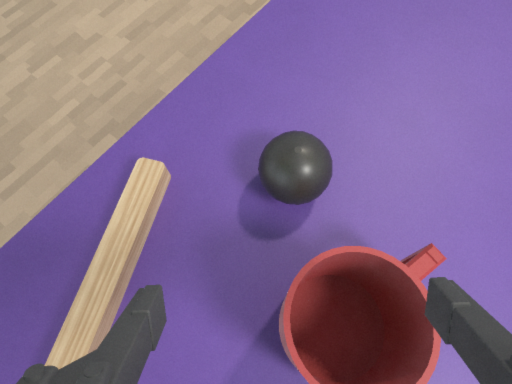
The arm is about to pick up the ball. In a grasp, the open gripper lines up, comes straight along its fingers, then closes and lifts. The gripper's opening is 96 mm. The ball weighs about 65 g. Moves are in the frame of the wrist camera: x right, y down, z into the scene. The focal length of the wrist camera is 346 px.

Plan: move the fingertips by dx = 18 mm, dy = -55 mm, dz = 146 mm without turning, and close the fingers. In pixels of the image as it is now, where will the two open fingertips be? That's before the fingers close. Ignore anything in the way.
[236, 174] and [357, 170]

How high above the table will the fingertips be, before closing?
33 mm

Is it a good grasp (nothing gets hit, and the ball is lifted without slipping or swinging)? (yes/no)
yes

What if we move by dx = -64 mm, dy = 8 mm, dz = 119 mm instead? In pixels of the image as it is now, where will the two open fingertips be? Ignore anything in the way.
[118, 260] and [252, 256]

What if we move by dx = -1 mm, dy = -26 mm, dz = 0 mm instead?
[162, 233] and [423, 225]

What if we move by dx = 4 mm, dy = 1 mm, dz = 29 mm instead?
[189, 283] and [402, 278]
